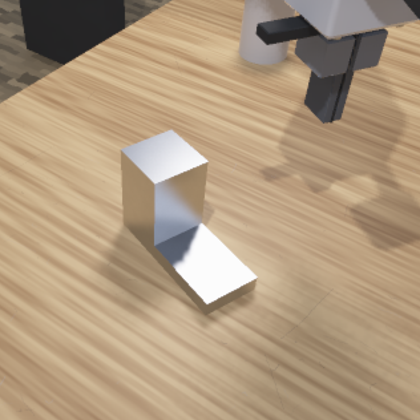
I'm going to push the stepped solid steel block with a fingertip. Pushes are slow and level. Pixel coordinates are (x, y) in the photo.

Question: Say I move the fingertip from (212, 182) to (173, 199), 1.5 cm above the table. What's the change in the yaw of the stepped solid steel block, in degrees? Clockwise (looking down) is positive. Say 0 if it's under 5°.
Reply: -20
